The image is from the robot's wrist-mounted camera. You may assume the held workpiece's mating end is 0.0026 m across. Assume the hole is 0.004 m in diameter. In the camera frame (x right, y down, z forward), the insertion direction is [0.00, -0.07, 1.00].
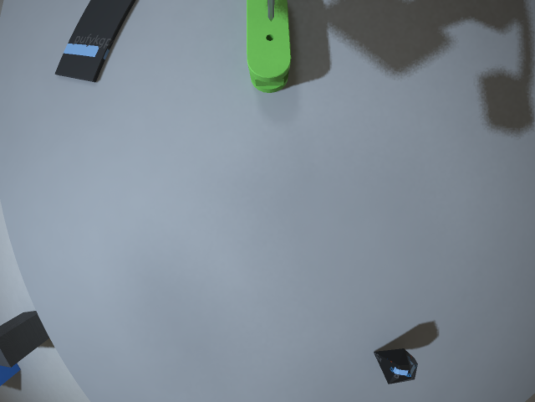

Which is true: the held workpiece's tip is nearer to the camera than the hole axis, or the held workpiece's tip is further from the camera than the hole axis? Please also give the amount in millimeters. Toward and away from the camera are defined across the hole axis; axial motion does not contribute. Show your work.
Tip at (271, 21), hole at (269, 37)
Gap along the axis ≈ 20.4 mm
Pushed straight in, it lands at (271, 42)
Its miss has a component of 4.9 px nearer to the camera
Scale that way ≈ 1.63 px/mm
Offset = 4.9 / 1.63 = 3.0 mm
=> 3.0 mm nearer
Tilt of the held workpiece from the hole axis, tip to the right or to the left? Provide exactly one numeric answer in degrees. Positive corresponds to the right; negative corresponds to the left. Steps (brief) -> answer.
Tip at (271, 21)
10 mm back along its center line: (271, 8)
If it were straight, that would be at (271, 8)
The difference has a component of 0.0 px to the right
At about 2.5 px/mm, that's 0.0 / 2.5 = 0.0 mm
Its top leans asin(0.0 / 10) = 0° that way
=> 0
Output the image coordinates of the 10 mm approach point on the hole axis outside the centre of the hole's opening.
(269, 27)
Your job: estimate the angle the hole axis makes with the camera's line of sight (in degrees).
30
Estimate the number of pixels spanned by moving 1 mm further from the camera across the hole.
1.6
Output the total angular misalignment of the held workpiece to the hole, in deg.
0
